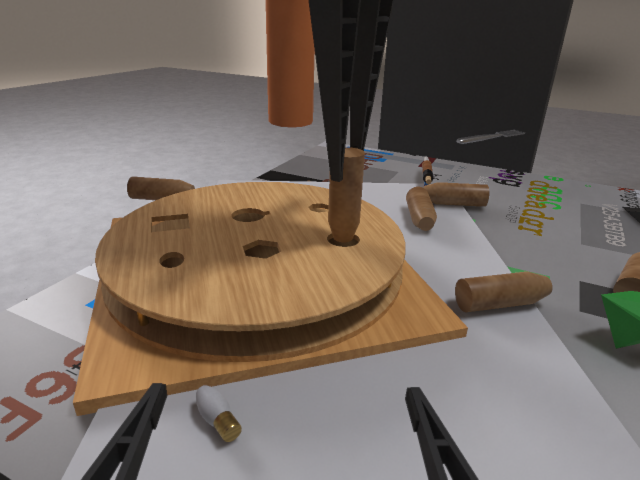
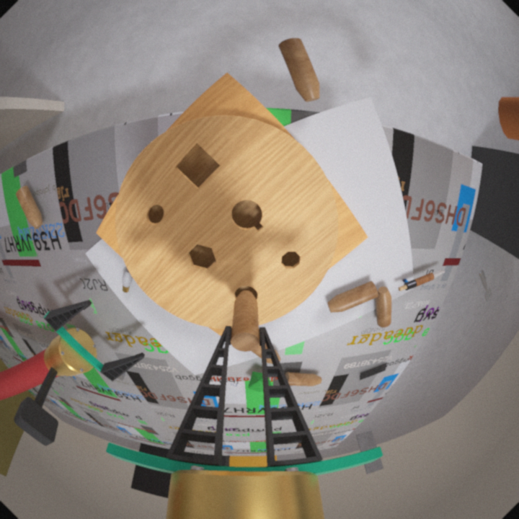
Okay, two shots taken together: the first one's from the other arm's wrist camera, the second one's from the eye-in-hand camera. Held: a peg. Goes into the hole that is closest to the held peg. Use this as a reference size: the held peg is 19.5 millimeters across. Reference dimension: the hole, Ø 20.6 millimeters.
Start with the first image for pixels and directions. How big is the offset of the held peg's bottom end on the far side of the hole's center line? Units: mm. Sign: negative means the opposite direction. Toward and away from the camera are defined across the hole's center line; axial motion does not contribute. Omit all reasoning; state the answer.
0
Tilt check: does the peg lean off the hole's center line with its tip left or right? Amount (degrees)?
0°
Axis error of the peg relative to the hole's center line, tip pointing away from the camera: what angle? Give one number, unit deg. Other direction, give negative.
0
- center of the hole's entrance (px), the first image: (343, 239)
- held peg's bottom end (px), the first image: (343, 238)
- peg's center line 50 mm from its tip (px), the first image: (347, 160)
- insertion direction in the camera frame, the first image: [-0.02, 0.89, 0.46]
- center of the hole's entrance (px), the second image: (246, 295)
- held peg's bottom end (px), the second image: (246, 295)
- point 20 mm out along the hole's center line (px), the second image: (245, 310)
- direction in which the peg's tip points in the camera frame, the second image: [-0.04, -0.45, 0.89]
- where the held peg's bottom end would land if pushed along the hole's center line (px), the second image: (246, 295)
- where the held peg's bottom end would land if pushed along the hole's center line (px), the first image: (342, 238)
